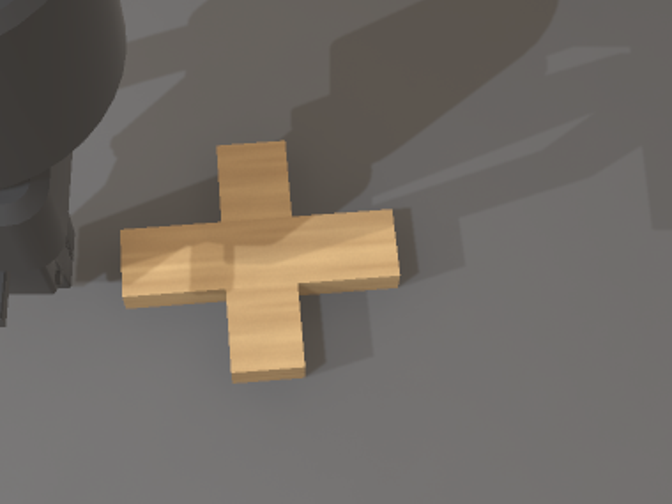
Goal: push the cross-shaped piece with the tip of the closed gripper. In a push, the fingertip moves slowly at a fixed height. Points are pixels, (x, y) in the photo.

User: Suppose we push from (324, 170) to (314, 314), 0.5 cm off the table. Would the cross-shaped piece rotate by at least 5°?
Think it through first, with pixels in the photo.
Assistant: In the photo, it goes mostly down.
The center of mass is at (259, 258).
The push's line passes right of the center of mass.
Pushing down, right of the center of mass, turns it clockwise.
Answer: Yes.
